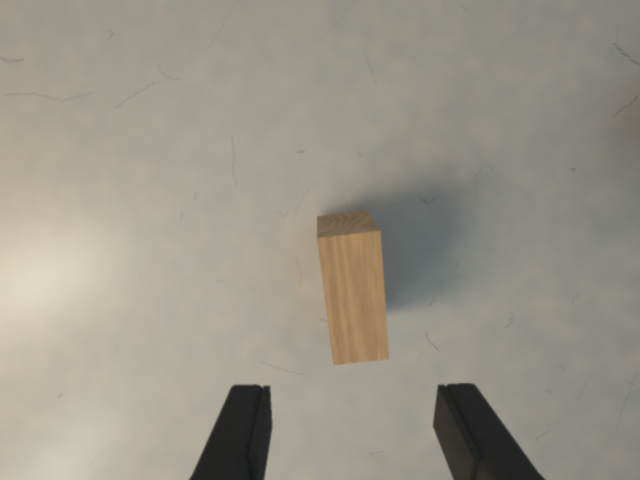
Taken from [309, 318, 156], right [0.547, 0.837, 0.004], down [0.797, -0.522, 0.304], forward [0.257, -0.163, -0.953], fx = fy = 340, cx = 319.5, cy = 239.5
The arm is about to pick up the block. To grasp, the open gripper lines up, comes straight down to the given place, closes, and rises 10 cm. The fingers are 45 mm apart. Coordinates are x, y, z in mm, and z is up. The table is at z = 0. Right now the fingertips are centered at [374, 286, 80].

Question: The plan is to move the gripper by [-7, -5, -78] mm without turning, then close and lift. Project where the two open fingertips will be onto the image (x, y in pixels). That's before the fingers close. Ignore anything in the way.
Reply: [275, 279] and [366, 279]

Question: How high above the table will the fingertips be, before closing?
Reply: 3 mm

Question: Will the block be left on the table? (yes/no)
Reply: yes

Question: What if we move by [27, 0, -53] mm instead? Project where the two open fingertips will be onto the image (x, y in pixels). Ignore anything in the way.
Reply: [322, 354] and [423, 353]
